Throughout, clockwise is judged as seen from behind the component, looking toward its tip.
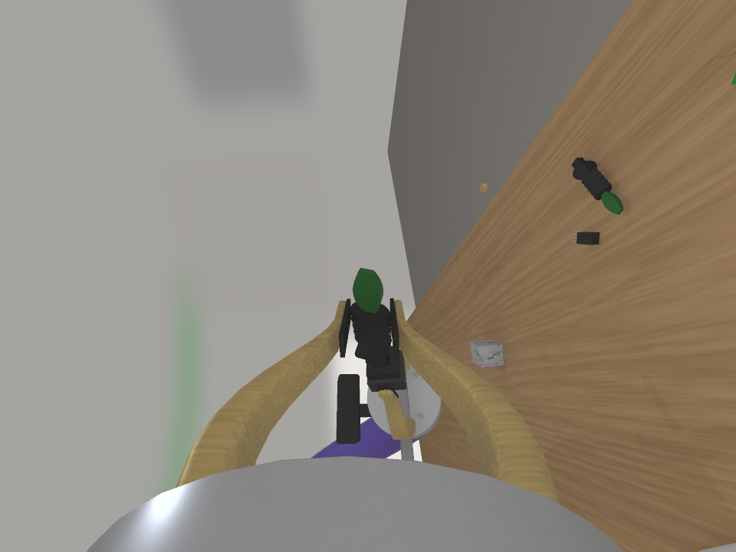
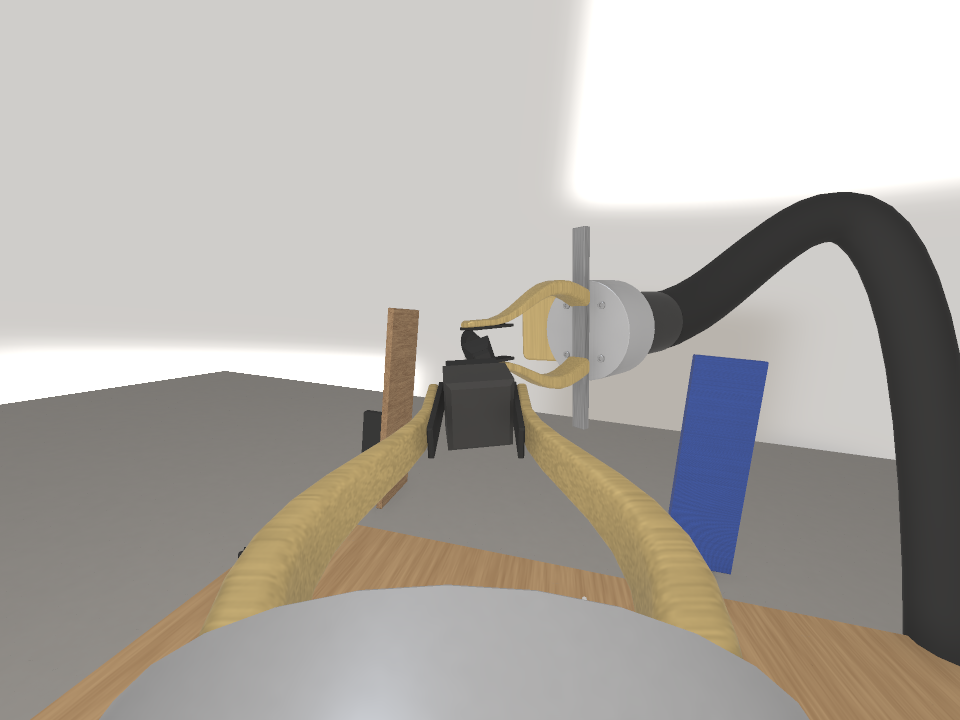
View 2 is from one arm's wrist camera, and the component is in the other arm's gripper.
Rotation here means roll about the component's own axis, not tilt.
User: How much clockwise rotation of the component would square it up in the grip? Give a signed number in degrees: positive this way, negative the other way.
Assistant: -16.4
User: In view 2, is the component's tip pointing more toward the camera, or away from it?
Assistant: Toward
